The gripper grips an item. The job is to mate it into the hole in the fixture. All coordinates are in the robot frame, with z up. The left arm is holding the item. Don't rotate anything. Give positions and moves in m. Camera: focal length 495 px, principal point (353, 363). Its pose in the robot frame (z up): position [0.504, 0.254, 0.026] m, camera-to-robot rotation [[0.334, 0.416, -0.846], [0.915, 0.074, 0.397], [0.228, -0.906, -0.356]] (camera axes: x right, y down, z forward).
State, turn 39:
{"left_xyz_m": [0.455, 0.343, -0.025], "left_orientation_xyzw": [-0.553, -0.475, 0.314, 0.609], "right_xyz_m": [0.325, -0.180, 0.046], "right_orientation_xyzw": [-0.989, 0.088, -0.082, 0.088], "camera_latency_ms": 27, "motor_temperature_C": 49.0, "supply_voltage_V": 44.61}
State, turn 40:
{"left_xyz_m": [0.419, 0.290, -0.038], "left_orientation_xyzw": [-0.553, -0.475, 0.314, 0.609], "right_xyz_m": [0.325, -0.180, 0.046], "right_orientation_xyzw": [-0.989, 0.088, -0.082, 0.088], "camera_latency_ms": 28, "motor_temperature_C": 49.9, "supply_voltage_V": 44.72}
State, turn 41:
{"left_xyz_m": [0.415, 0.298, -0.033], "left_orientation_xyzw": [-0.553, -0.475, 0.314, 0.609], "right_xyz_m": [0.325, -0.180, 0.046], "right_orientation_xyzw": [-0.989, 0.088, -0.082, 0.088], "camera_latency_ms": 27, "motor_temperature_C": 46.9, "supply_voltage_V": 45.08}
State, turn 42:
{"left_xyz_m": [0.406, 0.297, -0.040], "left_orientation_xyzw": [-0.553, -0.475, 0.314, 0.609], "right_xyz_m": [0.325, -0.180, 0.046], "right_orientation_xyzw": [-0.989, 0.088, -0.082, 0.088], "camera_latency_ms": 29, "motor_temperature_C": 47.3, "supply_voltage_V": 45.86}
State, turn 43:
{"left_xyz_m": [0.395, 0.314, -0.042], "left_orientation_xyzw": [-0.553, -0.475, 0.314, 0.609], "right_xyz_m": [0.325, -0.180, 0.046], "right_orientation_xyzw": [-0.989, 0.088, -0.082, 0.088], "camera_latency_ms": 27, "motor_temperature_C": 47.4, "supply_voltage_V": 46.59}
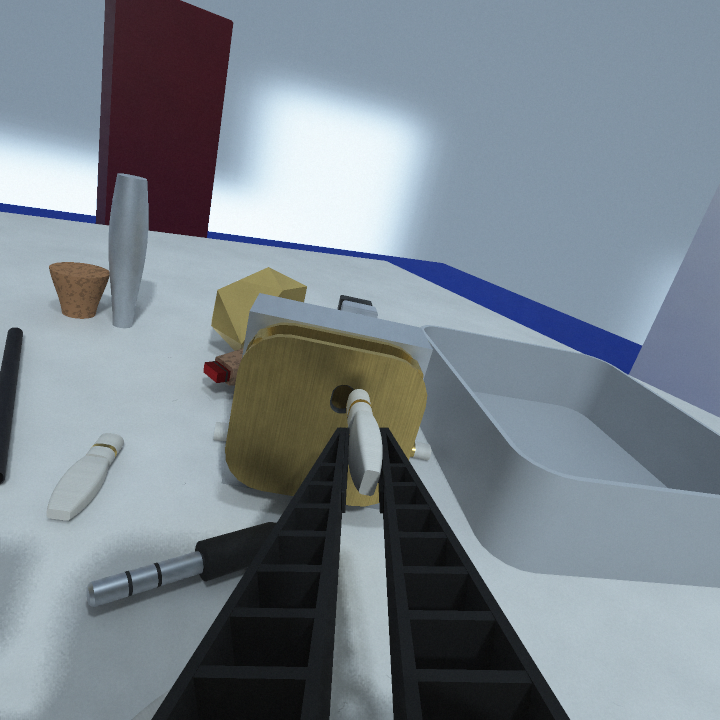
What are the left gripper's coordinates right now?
[0.395, 0.314, -0.042]
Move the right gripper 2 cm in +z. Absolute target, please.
[0.325, -0.180, 0.066]
